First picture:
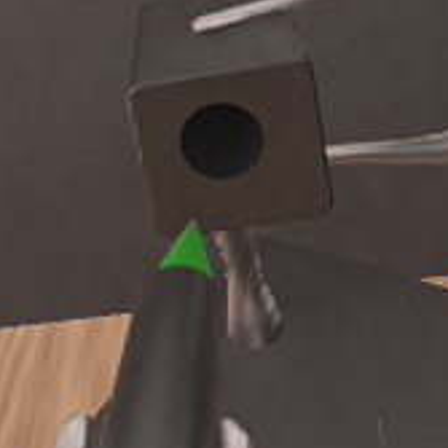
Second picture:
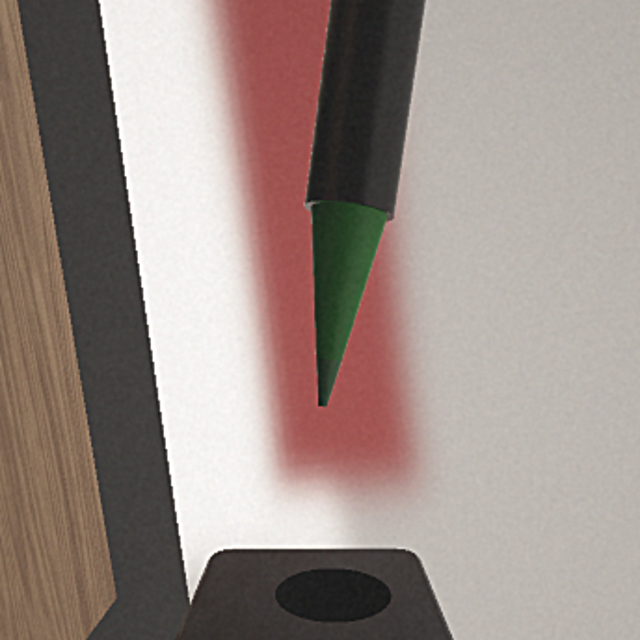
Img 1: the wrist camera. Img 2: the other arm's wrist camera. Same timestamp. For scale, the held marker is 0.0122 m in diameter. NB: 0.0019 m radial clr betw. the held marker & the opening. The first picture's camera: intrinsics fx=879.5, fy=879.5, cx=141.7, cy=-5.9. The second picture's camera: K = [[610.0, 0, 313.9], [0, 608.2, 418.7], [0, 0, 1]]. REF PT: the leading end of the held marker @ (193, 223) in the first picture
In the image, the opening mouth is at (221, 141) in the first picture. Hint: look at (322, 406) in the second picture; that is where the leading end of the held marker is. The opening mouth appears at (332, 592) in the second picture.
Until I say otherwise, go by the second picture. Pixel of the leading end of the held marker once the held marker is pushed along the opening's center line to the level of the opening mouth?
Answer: (322, 573)
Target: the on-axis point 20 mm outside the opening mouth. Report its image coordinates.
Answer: (333, 452)
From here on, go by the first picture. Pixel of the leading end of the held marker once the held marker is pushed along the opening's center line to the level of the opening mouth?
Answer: (191, 153)
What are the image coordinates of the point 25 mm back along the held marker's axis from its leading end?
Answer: (181, 300)
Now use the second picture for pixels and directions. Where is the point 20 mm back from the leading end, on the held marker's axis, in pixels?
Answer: (342, 261)
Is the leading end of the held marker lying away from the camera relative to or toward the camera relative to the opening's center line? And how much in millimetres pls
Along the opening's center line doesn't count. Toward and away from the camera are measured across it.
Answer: 6 mm away
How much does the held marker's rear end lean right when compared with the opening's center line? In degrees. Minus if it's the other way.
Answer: 8
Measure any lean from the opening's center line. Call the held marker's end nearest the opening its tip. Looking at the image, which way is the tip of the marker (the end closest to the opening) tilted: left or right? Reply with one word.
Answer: left
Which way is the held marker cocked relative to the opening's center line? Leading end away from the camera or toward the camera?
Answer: Toward
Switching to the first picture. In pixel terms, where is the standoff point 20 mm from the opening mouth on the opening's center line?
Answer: (227, 194)
